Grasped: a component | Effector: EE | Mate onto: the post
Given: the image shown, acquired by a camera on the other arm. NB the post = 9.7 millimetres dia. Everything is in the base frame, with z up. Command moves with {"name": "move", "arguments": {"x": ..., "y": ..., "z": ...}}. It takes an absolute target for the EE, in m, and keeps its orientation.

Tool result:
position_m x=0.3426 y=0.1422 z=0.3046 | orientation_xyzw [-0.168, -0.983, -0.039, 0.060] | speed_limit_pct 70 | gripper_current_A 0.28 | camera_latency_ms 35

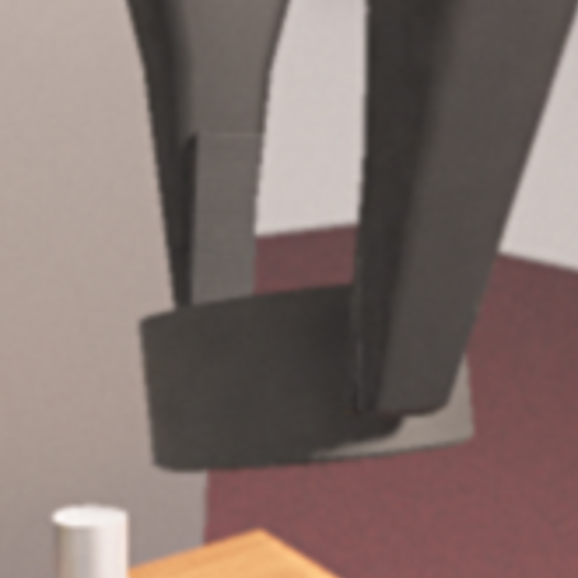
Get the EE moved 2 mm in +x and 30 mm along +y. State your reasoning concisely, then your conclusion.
Now at x=0.3426 y=0.1422 z=0.3046
Move by x=0.0020 y=0.0300 z=0.0000
x: 0.3426 + 0.0020 = 0.3446
y: 0.1422 + 0.0300 = 0.1722
z: 0.3046 + 0.0000 = 0.3046
So: {"name": "move", "arguments": {"x": 0.3446, "y": 0.1722, "z": 0.3046}}
